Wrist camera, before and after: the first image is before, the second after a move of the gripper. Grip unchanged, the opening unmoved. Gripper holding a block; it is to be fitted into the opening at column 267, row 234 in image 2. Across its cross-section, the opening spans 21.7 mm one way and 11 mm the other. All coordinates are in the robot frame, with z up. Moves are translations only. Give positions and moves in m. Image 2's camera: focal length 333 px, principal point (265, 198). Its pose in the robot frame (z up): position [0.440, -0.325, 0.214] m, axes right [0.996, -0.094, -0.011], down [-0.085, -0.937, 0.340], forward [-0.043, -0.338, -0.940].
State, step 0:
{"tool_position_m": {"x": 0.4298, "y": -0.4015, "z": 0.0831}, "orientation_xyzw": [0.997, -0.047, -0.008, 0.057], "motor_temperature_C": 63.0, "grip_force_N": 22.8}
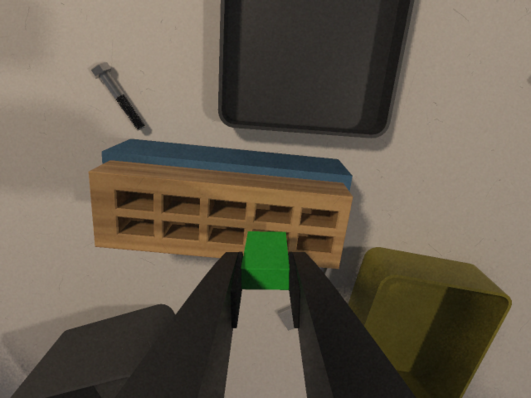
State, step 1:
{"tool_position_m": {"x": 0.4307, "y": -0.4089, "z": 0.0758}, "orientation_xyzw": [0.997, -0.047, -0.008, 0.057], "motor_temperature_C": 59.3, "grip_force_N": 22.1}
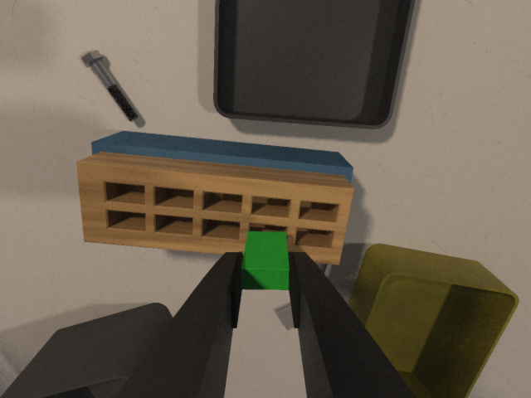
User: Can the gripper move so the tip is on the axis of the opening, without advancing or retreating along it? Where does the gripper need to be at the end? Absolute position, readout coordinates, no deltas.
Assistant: {"x": 0.4312, "y": -0.4099, "z": 0.0758}
